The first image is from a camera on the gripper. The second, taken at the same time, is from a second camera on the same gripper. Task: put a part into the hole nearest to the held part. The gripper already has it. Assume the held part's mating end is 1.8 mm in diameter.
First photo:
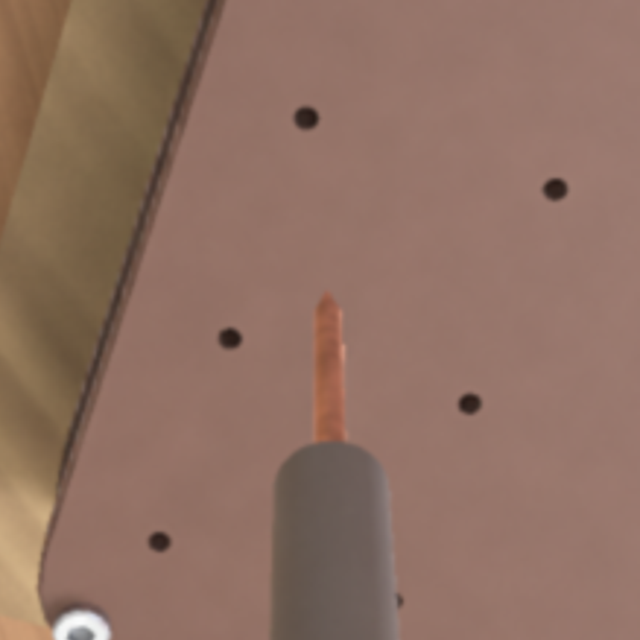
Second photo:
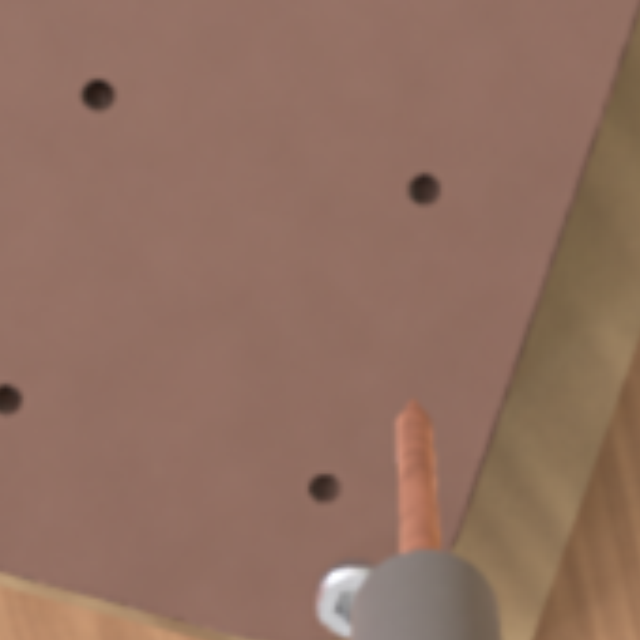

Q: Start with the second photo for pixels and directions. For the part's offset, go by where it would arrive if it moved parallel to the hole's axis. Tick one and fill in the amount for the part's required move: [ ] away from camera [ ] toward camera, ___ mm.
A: Toward camera, 0.8 mm
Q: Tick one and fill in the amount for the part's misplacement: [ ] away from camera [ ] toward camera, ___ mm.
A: Away from camera, 0.8 mm
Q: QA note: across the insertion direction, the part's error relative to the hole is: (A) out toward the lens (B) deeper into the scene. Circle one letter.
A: B
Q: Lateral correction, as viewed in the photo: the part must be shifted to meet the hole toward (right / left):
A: Right
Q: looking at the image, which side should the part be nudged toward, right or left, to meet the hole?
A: right
